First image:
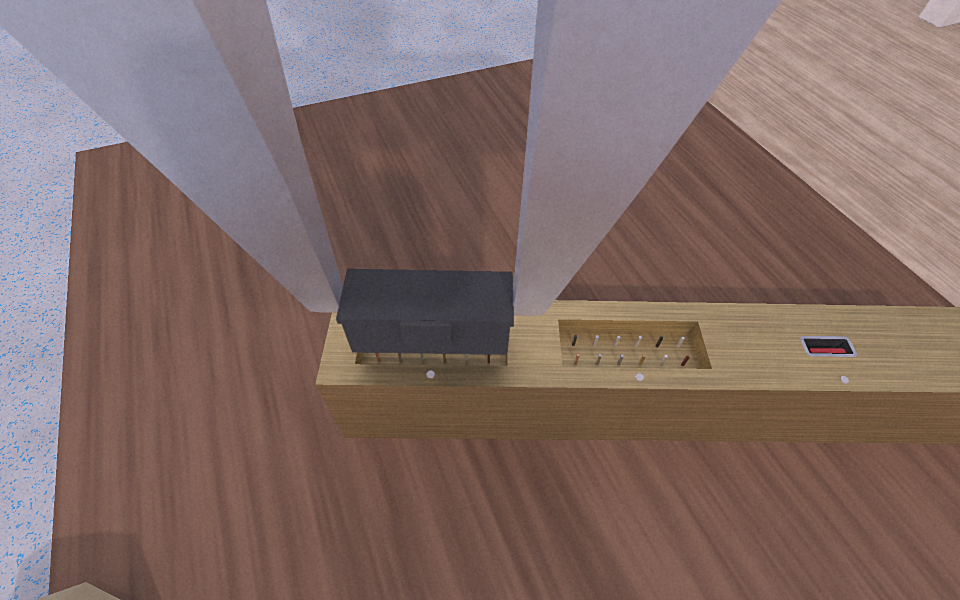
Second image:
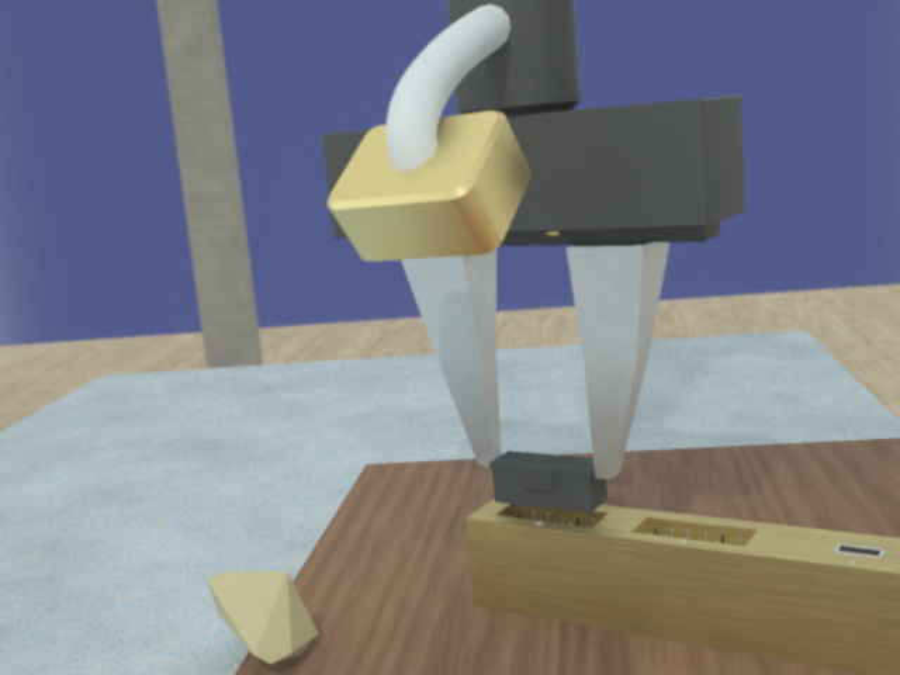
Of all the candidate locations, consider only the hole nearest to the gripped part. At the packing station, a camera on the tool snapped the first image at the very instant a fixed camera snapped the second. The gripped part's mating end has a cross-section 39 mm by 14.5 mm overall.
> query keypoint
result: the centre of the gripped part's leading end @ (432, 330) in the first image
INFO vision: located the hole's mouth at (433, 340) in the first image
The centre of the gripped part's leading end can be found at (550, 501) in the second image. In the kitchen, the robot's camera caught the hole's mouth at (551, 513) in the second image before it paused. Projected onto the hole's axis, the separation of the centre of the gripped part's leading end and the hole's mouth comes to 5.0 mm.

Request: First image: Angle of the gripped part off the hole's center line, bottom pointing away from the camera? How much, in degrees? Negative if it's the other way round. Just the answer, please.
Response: 0
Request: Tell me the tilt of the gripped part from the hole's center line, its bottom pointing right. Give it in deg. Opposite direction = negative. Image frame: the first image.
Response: 0
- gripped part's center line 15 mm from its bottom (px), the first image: (427, 295)
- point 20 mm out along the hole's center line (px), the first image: (427, 295)
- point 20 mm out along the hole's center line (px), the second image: (547, 462)
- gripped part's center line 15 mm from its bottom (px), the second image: (547, 462)
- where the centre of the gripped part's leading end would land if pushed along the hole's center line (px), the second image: (551, 513)
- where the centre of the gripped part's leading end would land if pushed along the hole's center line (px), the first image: (433, 340)
